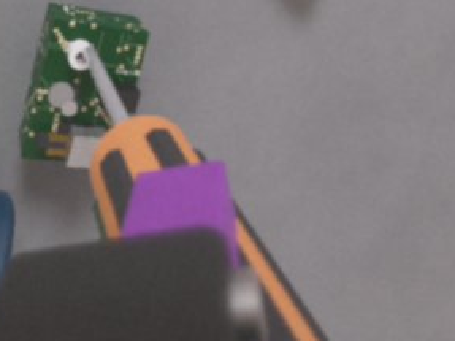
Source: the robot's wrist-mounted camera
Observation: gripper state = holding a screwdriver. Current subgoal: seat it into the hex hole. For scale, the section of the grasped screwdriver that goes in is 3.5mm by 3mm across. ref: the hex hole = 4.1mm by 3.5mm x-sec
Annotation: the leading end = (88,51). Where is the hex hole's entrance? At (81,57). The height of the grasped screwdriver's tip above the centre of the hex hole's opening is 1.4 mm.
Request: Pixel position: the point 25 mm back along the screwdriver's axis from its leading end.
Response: (105,86)
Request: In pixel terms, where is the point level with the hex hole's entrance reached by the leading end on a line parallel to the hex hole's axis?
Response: (88,49)
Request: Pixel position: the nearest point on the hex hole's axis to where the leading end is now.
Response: (82,59)
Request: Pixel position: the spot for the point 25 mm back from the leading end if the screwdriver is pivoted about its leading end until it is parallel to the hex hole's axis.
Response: (105,86)
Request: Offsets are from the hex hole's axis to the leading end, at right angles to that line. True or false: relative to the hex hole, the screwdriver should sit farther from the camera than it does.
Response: True
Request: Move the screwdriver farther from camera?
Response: Yes
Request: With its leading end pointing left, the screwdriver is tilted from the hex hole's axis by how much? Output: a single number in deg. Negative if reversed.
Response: 0
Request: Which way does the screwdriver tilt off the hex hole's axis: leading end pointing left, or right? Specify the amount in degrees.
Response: 0°
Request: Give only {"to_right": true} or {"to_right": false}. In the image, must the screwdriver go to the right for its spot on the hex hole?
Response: {"to_right": false}
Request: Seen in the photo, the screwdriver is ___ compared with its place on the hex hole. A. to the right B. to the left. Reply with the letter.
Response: A
